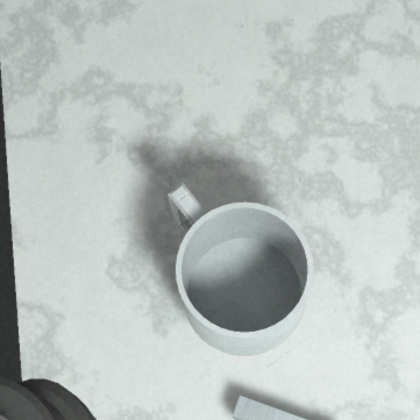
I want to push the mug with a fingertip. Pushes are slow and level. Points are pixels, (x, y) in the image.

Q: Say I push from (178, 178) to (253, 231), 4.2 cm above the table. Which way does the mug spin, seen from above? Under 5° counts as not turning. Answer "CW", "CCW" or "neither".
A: CW

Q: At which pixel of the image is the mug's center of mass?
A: (238, 277)
